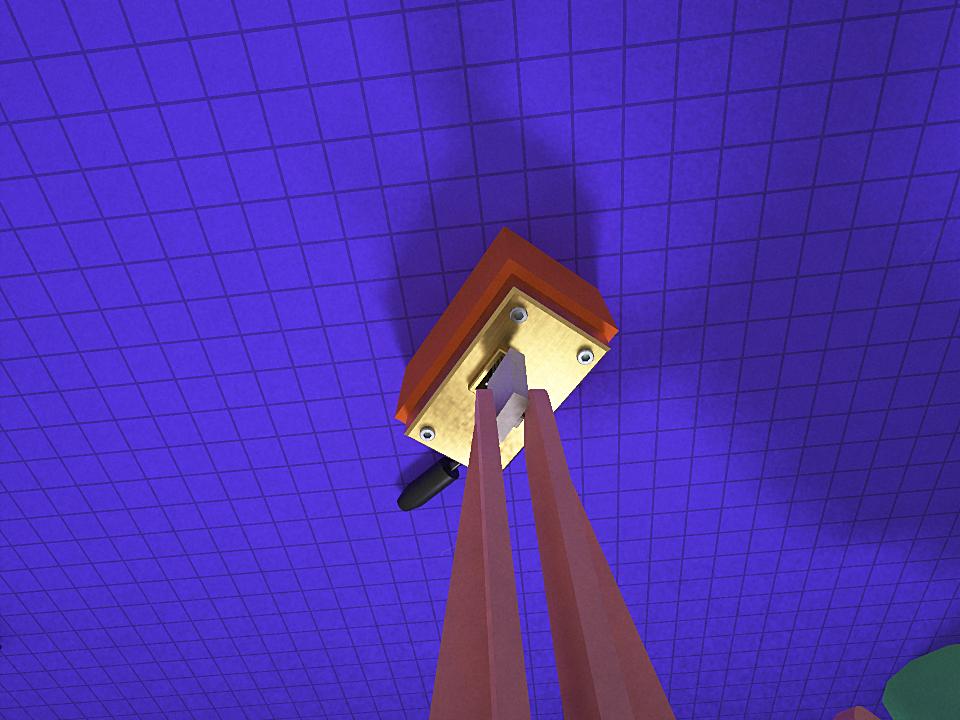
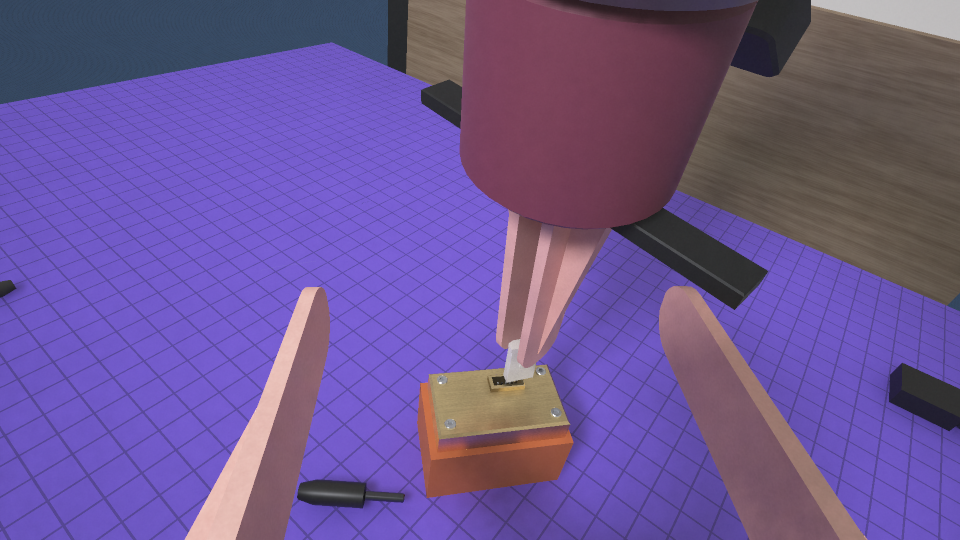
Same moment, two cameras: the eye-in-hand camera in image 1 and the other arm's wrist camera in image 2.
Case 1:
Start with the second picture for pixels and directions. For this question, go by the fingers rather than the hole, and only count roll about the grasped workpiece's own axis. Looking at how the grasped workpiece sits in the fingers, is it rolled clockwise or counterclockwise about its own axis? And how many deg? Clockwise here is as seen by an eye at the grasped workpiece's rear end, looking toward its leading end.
26° clockwise

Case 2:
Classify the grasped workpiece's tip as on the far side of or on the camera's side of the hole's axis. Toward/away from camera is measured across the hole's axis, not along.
Far side

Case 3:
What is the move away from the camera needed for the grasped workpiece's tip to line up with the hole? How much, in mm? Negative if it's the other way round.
-2

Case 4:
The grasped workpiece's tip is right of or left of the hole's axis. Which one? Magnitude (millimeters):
5 mm right

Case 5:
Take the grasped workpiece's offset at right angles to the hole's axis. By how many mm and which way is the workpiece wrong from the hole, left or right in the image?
5 mm right

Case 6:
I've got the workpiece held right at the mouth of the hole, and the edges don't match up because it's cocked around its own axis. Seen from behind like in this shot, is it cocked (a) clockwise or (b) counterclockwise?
b

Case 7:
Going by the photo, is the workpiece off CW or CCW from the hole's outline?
It's off 6° CCW.

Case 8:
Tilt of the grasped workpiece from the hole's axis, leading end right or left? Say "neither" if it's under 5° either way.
neither

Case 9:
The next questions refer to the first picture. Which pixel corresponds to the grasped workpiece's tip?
(505, 368)

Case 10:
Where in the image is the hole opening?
(494, 376)

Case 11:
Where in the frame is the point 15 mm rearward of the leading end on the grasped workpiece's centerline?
(507, 398)

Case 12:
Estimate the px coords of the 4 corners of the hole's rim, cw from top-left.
(500, 355), (514, 363), (488, 397), (474, 389)

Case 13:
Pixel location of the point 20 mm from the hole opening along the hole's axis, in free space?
(496, 416)

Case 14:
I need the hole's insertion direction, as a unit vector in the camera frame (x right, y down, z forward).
[-0.01, -0.50, 0.87]

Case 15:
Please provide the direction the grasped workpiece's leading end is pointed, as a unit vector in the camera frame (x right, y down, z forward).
[0.01, -0.52, 0.85]

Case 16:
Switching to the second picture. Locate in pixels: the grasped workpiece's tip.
(518, 376)

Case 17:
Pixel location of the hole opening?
(506, 380)

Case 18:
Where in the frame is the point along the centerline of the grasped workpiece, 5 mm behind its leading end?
(519, 369)

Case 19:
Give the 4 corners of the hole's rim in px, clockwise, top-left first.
(491, 377), (519, 374), (521, 382), (493, 385)

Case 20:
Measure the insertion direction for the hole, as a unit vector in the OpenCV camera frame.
[-0.12, 0.76, 0.63]

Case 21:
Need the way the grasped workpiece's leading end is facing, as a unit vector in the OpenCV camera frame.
[-0.09, 0.76, 0.64]

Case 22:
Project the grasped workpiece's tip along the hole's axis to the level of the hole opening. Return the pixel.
(517, 379)

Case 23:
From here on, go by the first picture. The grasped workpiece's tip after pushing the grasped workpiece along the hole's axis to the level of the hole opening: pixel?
(505, 364)

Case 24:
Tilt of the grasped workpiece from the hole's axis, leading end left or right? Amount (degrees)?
1° right
